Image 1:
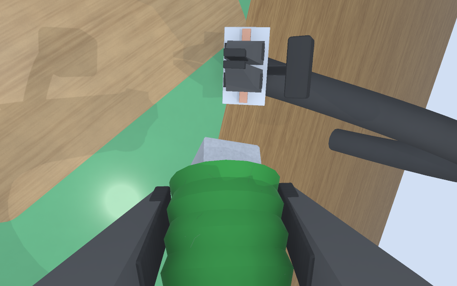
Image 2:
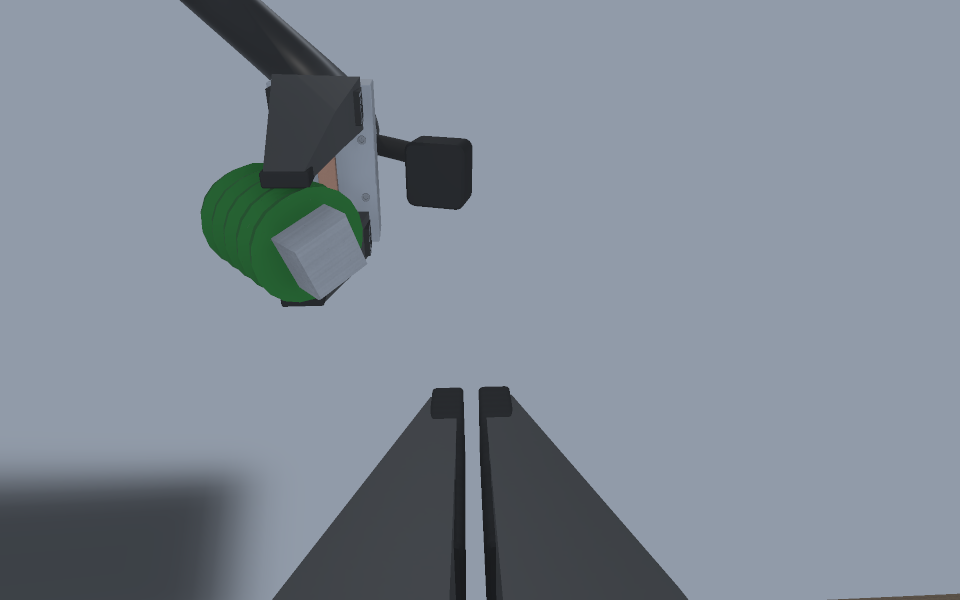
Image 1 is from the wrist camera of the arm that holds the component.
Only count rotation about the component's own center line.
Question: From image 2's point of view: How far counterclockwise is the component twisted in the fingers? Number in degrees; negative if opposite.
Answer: 19.4
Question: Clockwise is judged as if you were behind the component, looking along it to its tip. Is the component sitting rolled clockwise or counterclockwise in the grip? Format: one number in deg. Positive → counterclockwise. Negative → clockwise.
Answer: -19.4
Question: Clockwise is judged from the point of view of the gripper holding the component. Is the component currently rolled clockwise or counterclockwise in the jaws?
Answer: clockwise
